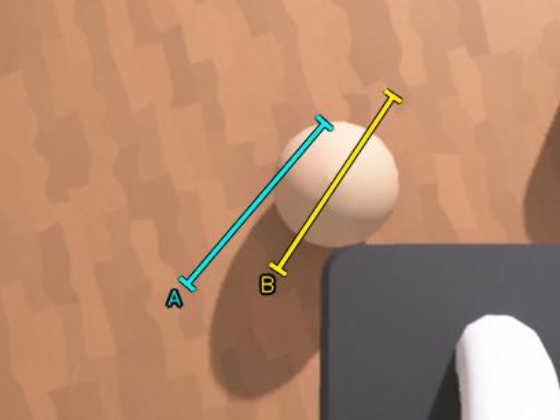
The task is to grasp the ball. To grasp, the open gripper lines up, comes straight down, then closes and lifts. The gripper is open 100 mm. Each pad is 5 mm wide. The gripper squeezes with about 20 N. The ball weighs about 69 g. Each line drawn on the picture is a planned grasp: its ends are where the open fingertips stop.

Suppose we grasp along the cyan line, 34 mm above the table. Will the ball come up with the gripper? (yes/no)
no
